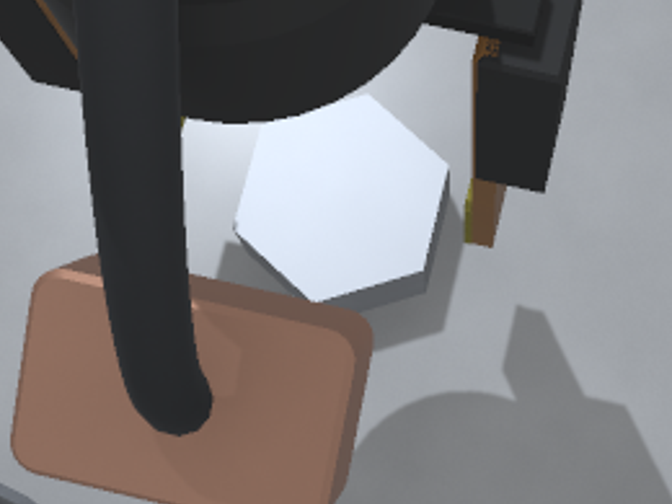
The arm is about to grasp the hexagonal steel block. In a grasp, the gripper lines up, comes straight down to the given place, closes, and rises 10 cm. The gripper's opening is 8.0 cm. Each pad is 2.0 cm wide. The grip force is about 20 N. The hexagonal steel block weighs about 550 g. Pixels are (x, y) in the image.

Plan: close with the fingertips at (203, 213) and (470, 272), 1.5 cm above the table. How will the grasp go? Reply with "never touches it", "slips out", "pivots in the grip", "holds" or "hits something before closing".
holds
